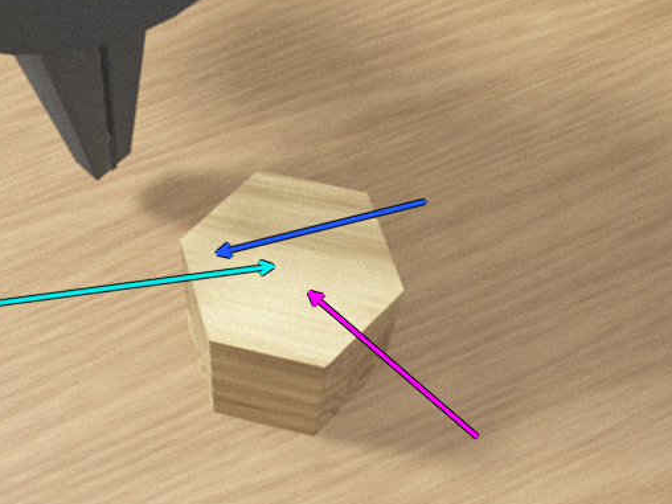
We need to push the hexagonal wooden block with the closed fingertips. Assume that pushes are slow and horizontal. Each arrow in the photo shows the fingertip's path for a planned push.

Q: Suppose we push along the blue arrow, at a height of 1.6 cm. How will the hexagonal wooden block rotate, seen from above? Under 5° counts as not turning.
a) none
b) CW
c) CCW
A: c
